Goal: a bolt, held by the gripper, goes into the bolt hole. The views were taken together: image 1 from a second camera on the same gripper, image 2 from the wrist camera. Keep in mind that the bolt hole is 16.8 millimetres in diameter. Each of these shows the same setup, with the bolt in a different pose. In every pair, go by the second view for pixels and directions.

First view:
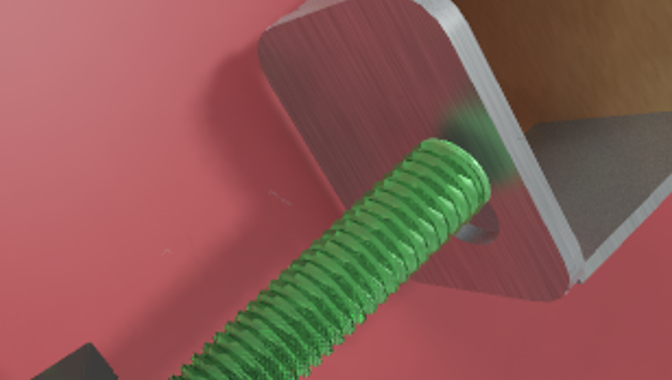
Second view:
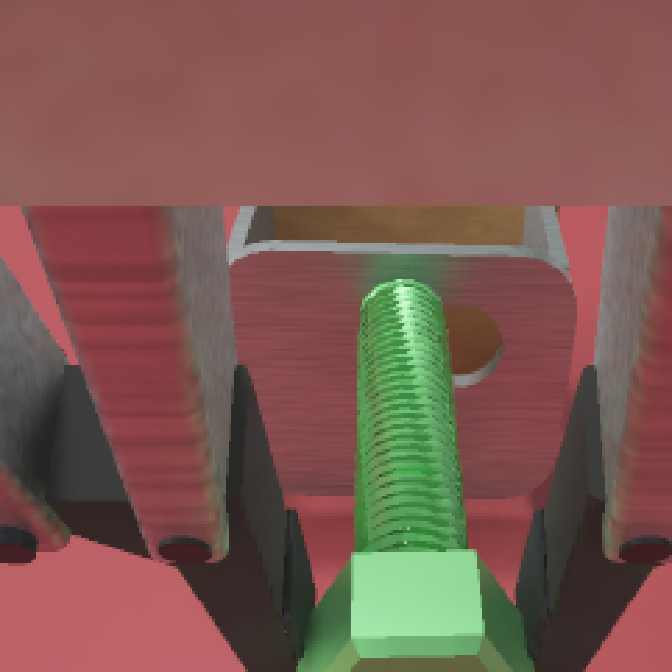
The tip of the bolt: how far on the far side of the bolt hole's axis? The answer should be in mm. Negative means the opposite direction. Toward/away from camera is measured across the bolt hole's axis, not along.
-8
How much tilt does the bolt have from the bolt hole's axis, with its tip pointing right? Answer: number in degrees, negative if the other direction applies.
-1.6
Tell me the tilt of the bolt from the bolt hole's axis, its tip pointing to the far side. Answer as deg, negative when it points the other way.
-2.1
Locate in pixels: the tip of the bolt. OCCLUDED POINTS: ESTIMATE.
(402, 317)
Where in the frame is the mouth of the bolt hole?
(458, 347)
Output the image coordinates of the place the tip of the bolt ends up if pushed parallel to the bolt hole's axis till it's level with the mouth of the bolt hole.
(402, 311)

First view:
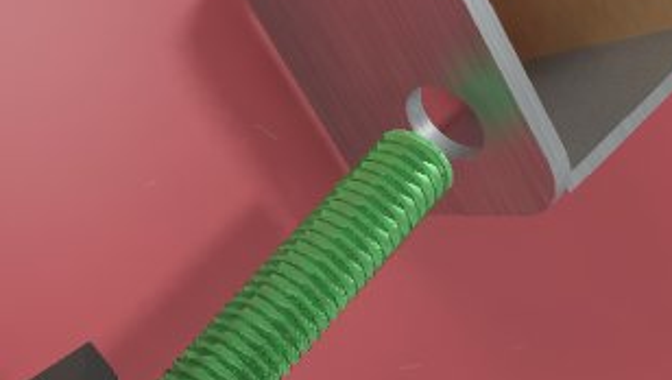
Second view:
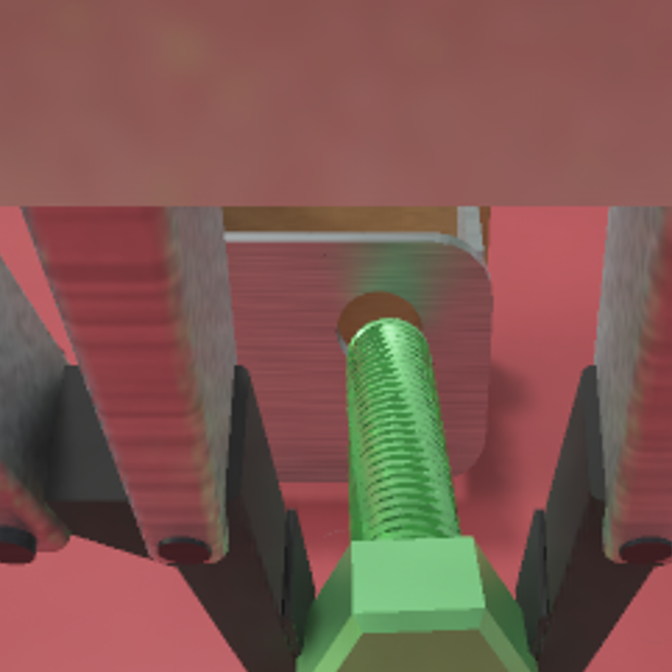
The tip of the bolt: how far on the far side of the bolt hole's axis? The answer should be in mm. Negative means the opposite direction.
0
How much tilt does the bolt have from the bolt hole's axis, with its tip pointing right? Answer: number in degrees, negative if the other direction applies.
-3.1
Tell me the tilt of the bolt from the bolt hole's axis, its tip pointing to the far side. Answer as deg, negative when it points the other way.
4.3
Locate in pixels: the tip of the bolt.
(388, 356)
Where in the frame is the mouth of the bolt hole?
(379, 332)
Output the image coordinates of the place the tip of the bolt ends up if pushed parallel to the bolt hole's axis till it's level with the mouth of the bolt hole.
(389, 334)

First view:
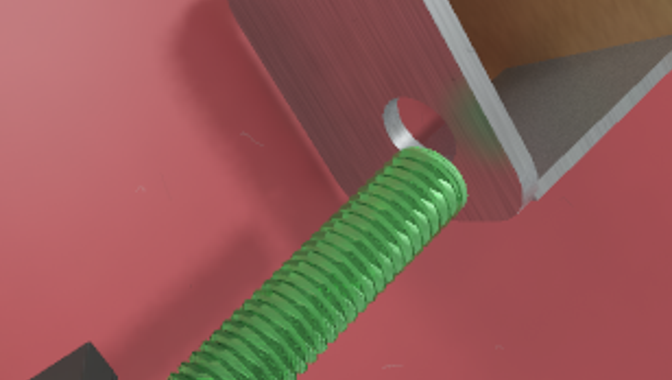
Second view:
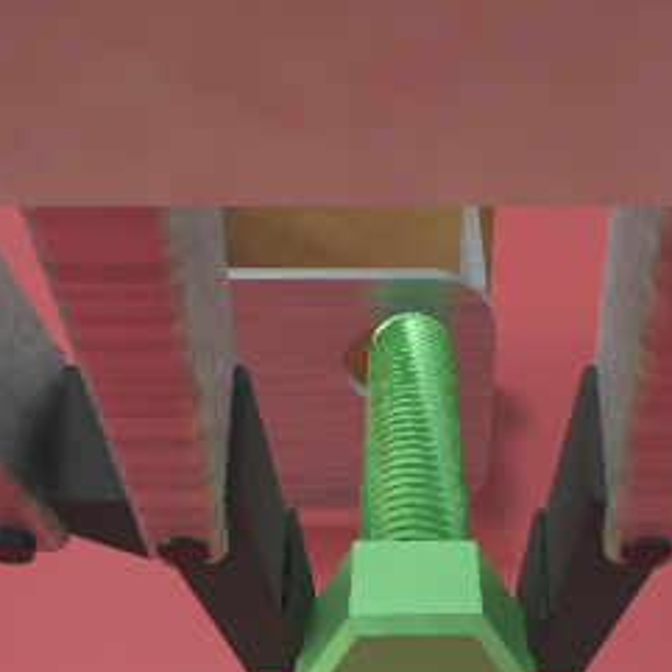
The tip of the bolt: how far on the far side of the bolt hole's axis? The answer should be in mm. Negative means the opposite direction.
-8
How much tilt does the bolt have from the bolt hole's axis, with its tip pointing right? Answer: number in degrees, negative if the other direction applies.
-0.4
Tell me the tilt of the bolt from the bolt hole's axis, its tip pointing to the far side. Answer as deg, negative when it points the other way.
3.3
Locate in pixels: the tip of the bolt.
(410, 351)
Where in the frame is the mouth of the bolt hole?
(385, 365)
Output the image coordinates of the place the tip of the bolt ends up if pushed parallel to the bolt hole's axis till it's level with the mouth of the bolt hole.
(411, 331)

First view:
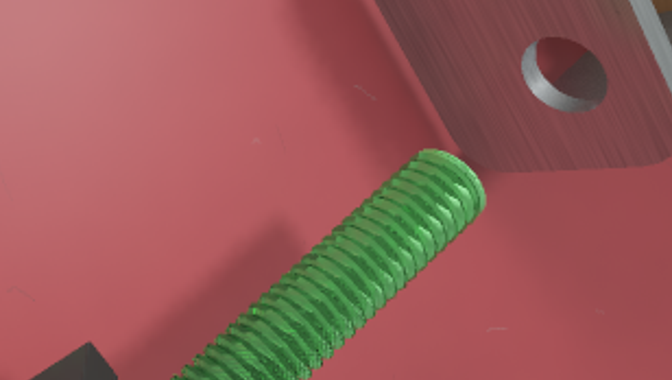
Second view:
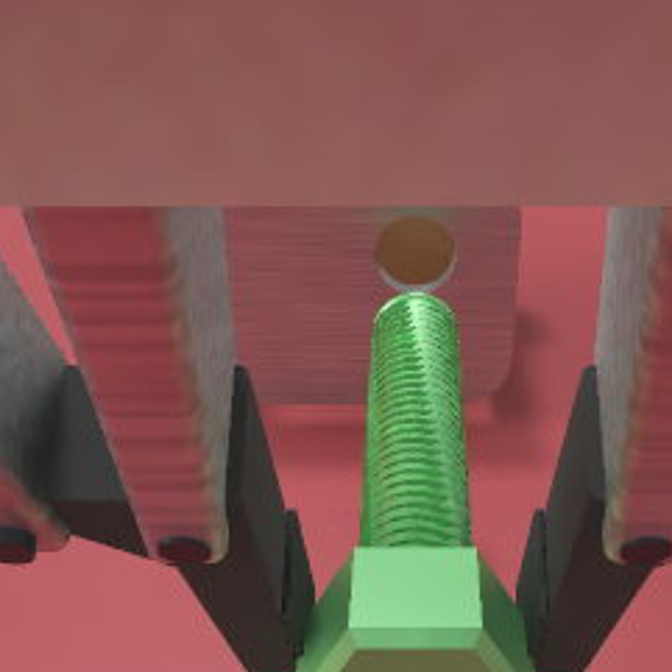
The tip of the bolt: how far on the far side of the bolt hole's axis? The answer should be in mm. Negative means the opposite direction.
0
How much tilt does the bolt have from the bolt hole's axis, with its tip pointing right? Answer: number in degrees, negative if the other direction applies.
0.0
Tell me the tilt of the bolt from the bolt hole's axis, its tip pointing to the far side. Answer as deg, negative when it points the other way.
0.0
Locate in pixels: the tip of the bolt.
(415, 331)
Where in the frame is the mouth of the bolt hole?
(415, 256)
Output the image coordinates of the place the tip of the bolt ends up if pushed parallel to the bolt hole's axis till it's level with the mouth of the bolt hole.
(415, 256)

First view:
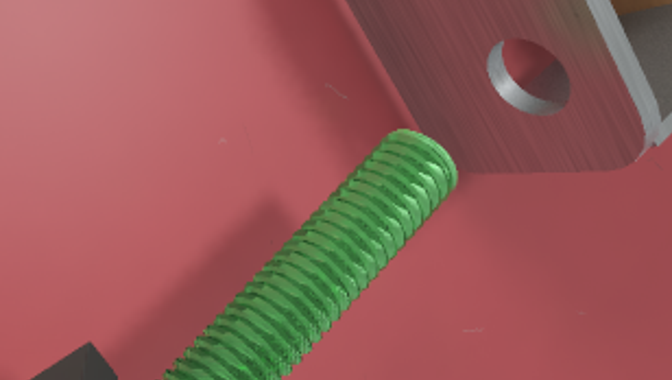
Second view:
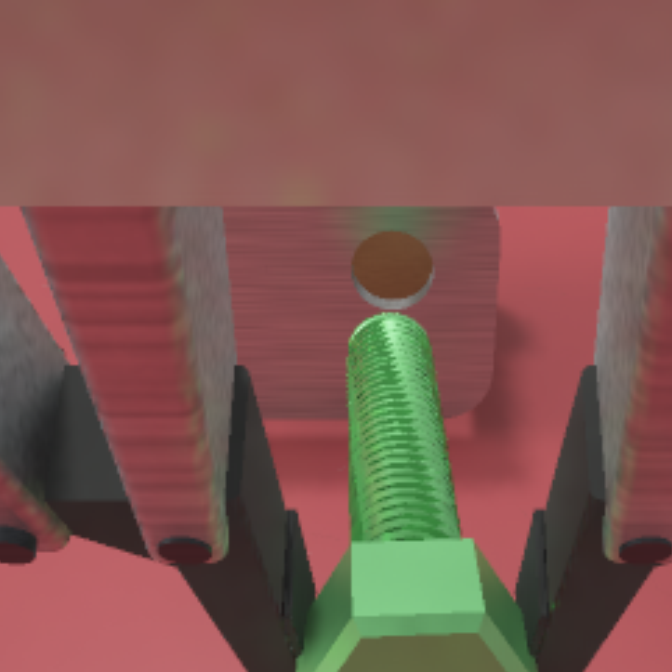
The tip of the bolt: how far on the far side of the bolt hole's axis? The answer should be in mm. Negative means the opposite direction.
3
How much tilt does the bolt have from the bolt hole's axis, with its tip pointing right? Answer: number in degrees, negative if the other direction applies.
-3.0
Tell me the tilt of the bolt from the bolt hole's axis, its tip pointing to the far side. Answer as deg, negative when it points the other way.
5.2
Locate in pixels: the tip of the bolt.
(389, 351)
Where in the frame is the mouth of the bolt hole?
(392, 271)
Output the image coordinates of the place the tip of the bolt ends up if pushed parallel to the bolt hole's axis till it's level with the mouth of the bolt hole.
(391, 287)

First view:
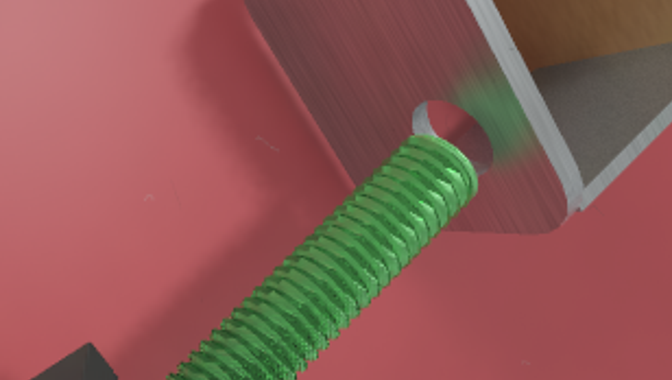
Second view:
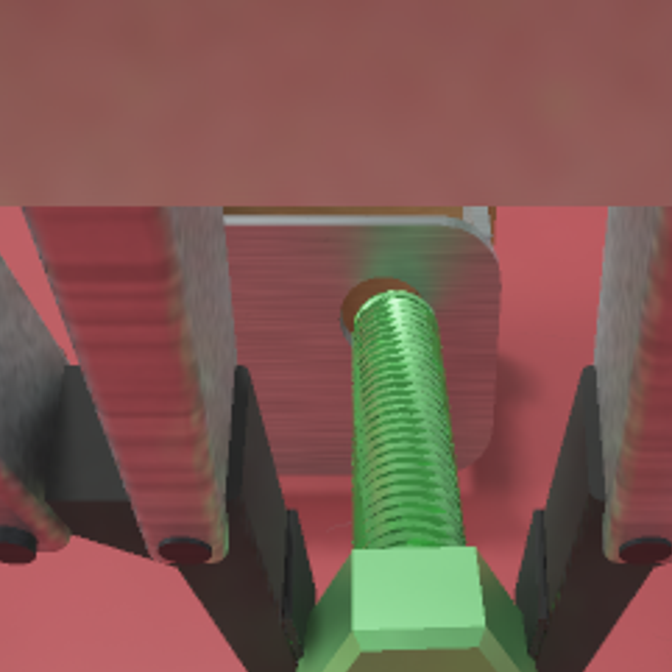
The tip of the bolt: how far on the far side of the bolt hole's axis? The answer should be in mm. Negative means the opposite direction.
-1
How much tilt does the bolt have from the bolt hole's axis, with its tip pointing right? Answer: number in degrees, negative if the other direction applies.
-2.5
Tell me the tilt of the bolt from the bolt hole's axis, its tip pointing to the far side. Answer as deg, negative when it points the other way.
-0.2
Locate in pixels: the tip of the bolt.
(395, 329)
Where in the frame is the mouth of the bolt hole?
(384, 320)
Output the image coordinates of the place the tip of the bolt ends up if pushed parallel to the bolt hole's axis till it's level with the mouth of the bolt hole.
(396, 316)
